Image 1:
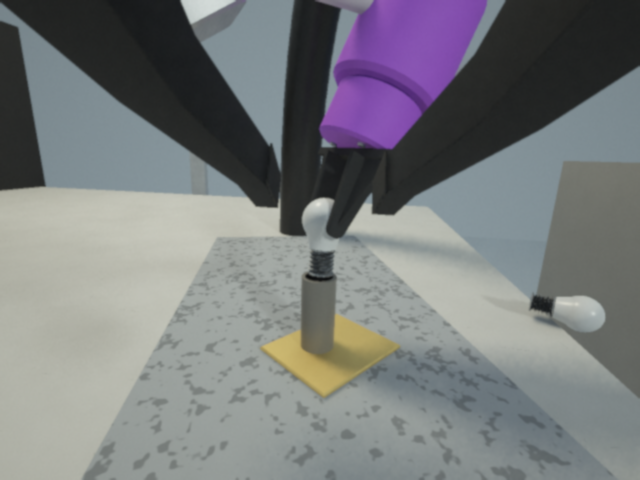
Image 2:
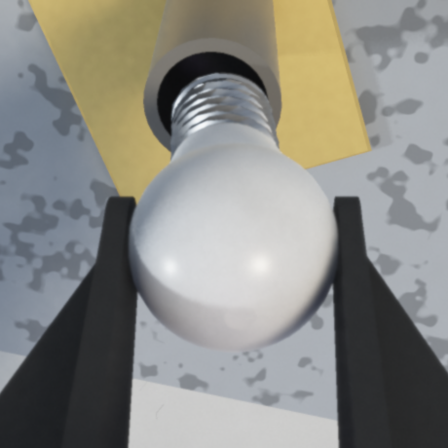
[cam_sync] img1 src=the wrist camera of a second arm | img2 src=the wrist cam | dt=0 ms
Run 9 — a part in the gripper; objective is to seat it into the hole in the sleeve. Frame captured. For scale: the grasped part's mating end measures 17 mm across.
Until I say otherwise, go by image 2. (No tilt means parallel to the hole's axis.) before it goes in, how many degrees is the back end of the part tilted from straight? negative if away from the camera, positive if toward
-4.3°
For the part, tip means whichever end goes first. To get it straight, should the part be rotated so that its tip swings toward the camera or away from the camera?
Away from the camera
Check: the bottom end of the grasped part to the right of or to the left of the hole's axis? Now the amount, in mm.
1.6 mm right
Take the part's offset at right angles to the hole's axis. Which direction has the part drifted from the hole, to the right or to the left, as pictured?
It has drifted to the right.
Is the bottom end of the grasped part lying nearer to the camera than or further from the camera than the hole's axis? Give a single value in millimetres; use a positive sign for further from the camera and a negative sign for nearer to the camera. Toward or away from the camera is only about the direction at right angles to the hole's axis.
+1.5
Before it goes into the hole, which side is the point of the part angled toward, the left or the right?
It's angled toward the left.
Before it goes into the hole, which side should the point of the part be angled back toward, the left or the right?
It should be angled back toward the right.
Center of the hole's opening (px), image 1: [319, 276]
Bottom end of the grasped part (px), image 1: [320, 273]
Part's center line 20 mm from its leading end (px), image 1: [322, 243]
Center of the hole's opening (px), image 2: [212, 105]
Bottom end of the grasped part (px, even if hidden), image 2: [221, 116]
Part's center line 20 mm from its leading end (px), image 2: [228, 184]
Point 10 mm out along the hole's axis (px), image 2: [210, 131]
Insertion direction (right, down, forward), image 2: [-0.02, -0.55, 0.83]
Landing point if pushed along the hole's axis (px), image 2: [222, 114]
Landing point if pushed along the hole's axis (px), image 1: [320, 275]
